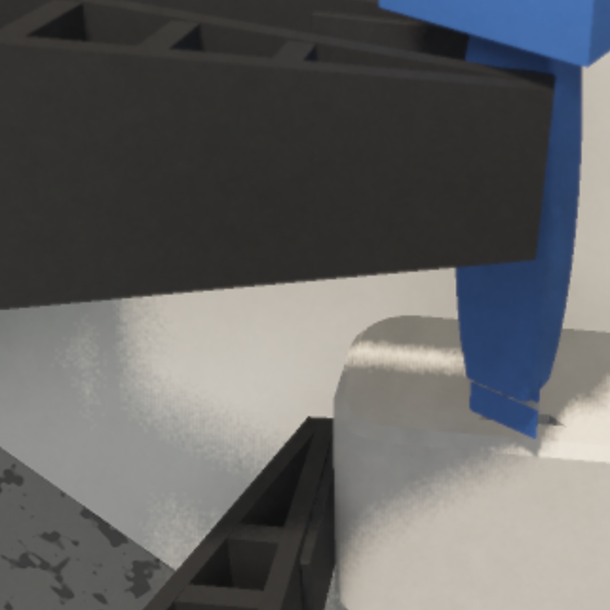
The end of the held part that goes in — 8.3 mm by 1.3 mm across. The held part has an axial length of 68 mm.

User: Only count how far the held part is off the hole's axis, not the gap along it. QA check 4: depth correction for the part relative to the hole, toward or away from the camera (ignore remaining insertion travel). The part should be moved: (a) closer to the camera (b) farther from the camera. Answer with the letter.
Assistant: b
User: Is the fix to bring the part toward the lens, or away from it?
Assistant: Away from the lens, 4 mm.
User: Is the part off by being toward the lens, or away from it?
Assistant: Toward the lens, 4 mm.
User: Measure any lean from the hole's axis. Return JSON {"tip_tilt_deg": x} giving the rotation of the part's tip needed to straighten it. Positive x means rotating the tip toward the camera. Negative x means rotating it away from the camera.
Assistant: {"tip_tilt_deg": 4.9}
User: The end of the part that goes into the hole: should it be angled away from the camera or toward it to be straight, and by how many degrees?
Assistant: Toward the camera, 4.9°
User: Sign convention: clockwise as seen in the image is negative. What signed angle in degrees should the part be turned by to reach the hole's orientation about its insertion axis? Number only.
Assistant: 27.7
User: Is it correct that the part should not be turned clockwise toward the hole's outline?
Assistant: Yes
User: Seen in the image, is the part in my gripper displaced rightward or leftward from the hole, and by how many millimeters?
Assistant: Leftward, 2 mm
